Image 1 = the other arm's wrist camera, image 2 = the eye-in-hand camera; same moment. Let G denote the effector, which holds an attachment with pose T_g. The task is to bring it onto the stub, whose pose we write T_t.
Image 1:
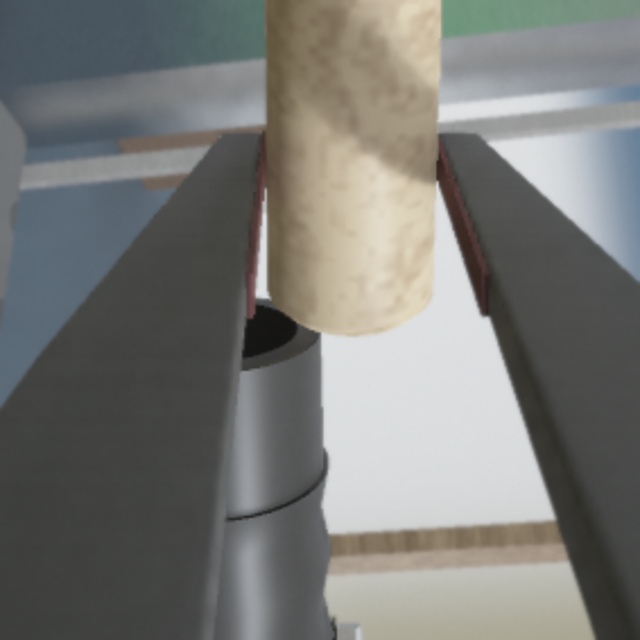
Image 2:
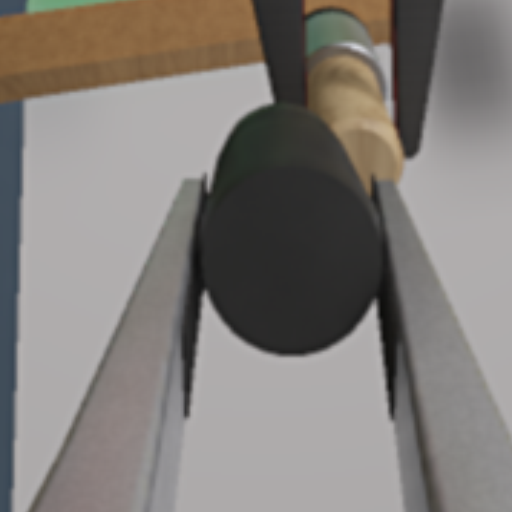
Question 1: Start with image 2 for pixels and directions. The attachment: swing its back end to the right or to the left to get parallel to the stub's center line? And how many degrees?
Left, 2°

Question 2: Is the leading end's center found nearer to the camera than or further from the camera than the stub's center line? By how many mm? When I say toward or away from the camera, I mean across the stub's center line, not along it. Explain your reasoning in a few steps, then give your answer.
Image 2: leading end at (281, 165), stub at (358, 166)
Image 1: leading end at (212, 330), stub at (349, 300)
Let g be the gap along the axis, d the offset away from image 2's camera, and s the offset to the right in image 2
s ≈ -17.7 mm
In image 2 it looks -3.7 mm out along the axis: 0.38 g + 0.92 d + 0.1 s = -3.7
In image 1 it looks 4.1 mm out along the axis: 0.87 g - 0.48 d + 0.02 s = 4.1
Solving: g = 3.2 mm, d = -3.4 mm
=> Nearer, 3.4 mm

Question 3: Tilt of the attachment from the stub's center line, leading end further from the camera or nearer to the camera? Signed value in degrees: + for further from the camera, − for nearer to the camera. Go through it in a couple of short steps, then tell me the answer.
If it were straight, the attachment would be seen about 22° from end-on
It's seen about 11° from end-on
Its back end leans 22 - 11 = 11° nearer to the camera, so its leading end points further from the camera
=> +11
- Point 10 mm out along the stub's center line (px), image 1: (348, 368)
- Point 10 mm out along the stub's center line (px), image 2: (362, 184)
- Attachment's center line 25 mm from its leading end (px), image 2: (284, 191)
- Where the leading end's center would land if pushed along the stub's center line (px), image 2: (281, 160)
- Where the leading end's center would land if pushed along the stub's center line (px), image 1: (212, 307)

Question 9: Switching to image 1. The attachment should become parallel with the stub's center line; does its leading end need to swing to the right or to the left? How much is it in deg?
Right, 1°
